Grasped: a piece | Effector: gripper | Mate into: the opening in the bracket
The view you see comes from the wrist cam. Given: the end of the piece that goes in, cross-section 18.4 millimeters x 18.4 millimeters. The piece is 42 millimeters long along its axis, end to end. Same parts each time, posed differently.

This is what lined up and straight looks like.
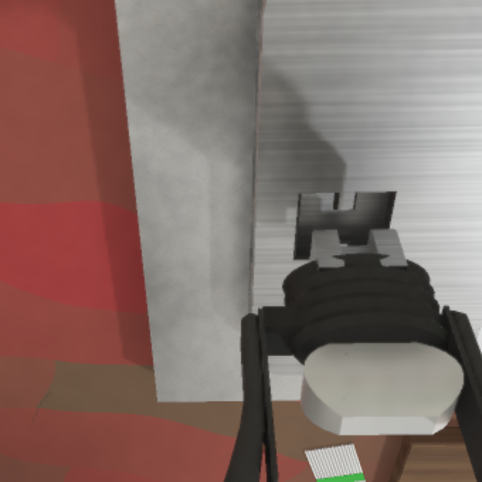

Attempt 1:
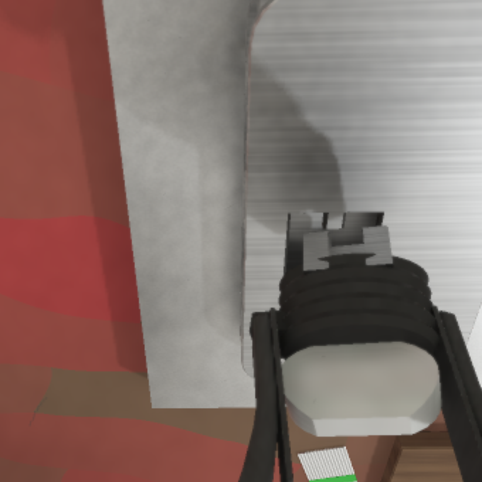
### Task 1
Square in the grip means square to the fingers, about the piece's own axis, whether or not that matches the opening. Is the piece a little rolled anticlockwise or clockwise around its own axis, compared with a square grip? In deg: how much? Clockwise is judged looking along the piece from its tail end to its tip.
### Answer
13.4 degrees anticlockwise

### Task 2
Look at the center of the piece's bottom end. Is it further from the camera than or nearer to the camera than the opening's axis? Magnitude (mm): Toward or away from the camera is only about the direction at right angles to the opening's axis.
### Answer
5.3 mm nearer

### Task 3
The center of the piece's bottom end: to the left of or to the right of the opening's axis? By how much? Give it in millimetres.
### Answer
3.7 mm right
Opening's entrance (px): [331, 245]
